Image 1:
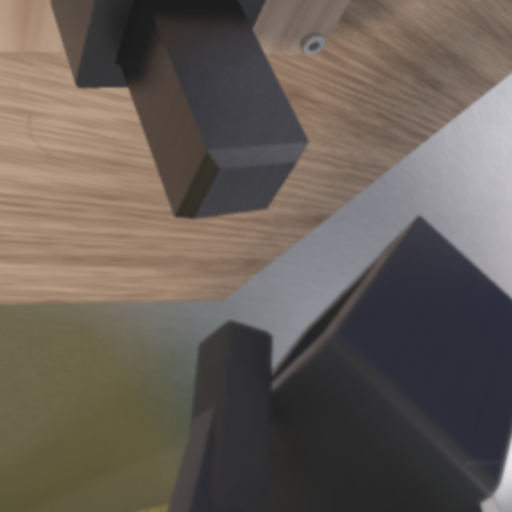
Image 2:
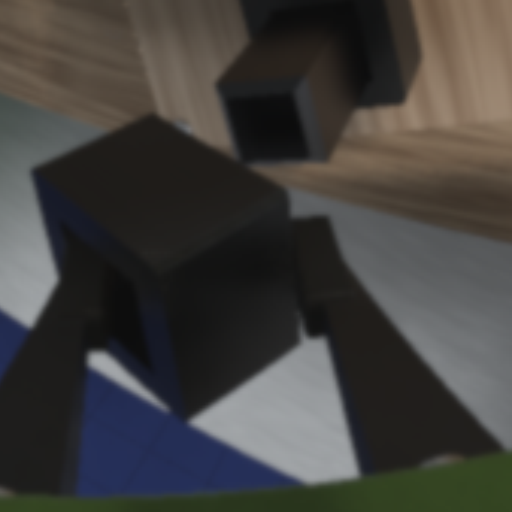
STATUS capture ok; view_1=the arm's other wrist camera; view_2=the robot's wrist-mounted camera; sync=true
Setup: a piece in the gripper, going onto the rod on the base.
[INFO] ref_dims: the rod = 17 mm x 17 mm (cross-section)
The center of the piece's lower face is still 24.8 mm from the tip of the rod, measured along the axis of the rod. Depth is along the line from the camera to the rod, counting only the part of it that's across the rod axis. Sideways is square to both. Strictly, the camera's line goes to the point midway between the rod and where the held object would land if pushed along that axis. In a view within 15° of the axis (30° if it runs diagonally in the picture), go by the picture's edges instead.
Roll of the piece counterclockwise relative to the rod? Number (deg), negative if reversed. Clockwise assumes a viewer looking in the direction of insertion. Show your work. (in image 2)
Across its leading end, its midline runs from (163, 187) to (297, 274)
Matched to the rod, that would run from (167, 204) to (294, 257)
So it's rolled about 12° clockwise
Answer: -12
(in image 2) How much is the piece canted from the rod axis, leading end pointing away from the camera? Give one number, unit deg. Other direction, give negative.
-19
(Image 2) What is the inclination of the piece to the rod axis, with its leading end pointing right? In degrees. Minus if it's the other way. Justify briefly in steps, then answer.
Leading end at (225, 228)
10 mm back along its center line: (171, 260)
If it were straight, that would be at (199, 268)
The difference has a component of 27.4 px left
At about 7.09 px/mm, that's 27.4 / 7.09 = 3.9 mm
Its back end leans asin(3.9 / 10) = 23° that way, so its leading end points right
Answer: 23
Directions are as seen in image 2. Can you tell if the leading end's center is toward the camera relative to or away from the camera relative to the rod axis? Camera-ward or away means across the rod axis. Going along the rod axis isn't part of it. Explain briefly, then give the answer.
Image 2: leading end at (225, 228), rod at (267, 129)
Image 1: leading end at (315, 330), rod at (245, 190)
Let g be the gap along the axis, d the offset away from image 2's camera, and s the offset to the right in image 2
s ≈ 3.2 mm
In image 2 it looks 16.0 mm out along the axis: 0.57 g + 0.82 d - 0.01 s = 16.0
In image 1 it looks 20.3 mm out along the axis: 0.89 g - 0.13 d - 0.45 s = 20.3
Solving: g = 24.8 mm, d = 2.3 mm
Answer: away
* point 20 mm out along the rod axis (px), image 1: (295, 309)
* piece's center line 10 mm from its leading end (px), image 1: (372, 385)
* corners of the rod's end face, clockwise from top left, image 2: (222, 98), (294, 92), (311, 159), (241, 163)
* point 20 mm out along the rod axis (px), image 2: (224, 191)
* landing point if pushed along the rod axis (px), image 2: (277, 147)
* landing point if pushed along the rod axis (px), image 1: (248, 176)
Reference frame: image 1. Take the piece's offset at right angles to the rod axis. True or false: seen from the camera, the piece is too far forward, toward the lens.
True
